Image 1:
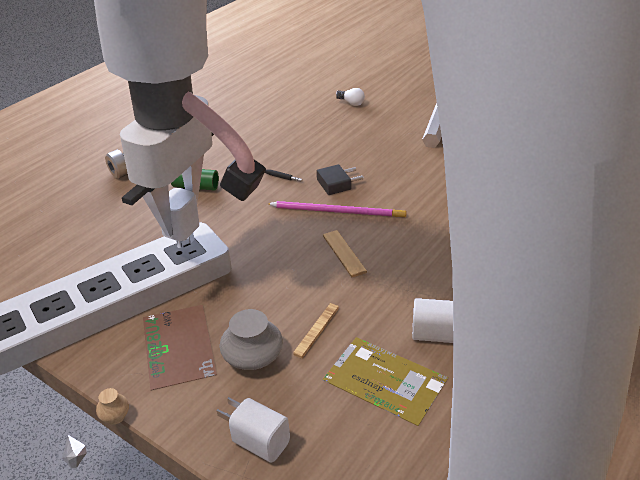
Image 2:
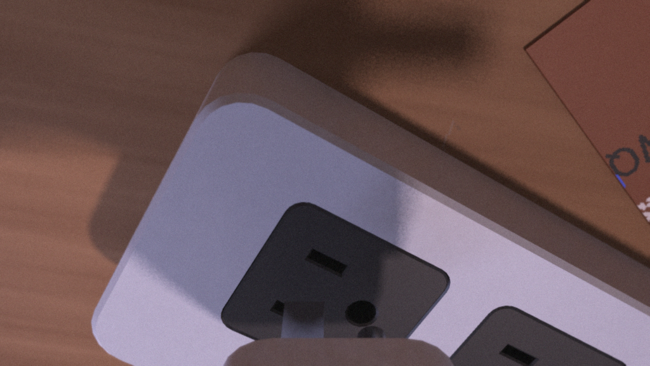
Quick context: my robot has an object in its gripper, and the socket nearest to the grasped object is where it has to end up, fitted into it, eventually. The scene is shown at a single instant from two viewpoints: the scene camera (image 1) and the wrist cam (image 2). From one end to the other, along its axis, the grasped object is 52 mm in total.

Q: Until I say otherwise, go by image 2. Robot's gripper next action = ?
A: Tilt the object's back end 3° to the far side, pivoting on its tip. Roll it 31° clockwise, as seen from its back end. Then guide it straight in.
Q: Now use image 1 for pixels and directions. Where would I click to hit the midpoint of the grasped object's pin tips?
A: (183, 243)
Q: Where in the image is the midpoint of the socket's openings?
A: (184, 250)
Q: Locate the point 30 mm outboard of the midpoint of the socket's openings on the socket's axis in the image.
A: (179, 225)
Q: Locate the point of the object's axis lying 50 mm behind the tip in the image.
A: (176, 200)
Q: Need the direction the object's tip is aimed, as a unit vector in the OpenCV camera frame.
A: [-0.01, 0.77, 0.63]
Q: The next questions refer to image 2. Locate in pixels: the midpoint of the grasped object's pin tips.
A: (335, 335)
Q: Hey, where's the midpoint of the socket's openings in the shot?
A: (334, 300)
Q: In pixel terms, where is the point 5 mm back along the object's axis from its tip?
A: (336, 355)
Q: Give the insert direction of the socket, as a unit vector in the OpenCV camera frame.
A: [-0.01, -0.45, 0.89]
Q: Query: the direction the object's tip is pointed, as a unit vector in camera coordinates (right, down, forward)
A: [0.00, -0.41, 0.91]
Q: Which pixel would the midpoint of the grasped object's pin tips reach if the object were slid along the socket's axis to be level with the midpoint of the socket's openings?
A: (334, 300)
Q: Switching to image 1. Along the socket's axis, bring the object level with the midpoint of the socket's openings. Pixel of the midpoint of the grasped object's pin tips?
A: (184, 250)
